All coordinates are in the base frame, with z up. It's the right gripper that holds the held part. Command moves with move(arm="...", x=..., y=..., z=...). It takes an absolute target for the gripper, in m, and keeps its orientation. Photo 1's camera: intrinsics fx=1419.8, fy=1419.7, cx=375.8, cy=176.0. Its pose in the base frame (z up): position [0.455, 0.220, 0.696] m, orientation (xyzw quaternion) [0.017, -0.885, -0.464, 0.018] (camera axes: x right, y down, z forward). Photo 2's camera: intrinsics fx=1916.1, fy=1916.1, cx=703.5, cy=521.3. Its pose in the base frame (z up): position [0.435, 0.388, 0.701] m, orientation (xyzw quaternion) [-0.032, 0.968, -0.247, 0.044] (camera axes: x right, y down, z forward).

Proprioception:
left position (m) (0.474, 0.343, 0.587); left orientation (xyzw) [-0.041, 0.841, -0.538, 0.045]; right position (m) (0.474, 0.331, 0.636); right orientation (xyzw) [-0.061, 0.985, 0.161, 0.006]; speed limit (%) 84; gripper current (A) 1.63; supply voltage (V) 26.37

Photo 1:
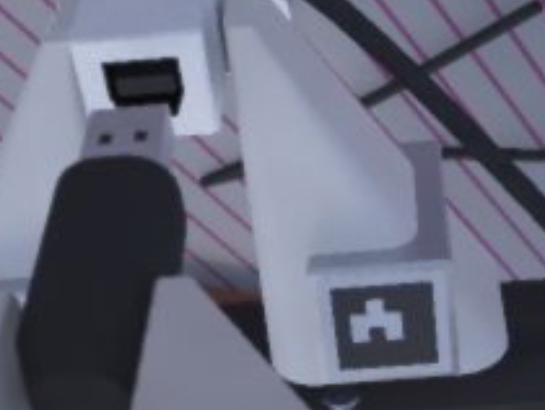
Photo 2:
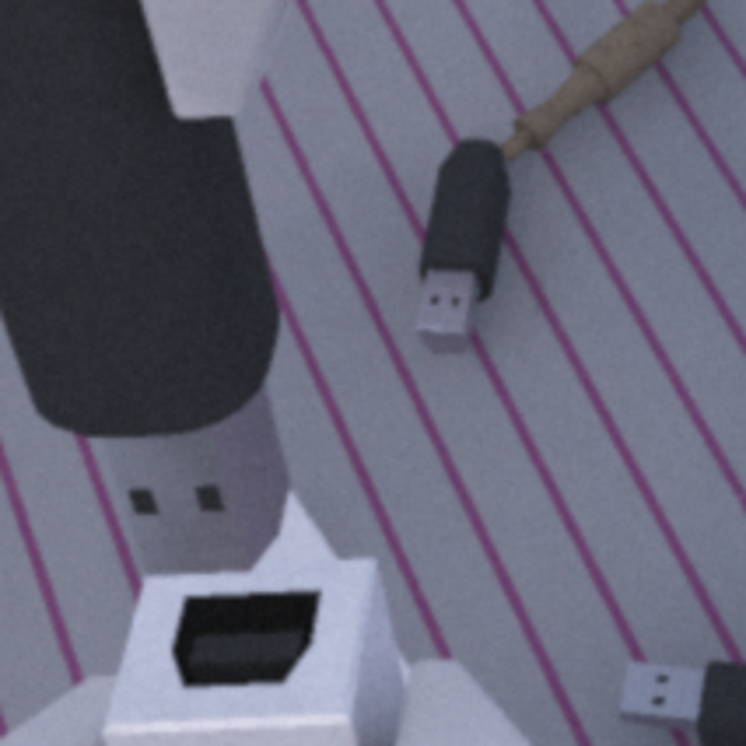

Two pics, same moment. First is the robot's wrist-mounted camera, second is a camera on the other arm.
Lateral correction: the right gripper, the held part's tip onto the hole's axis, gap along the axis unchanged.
move(arm="right", x=0.474, y=0.331, z=0.636)
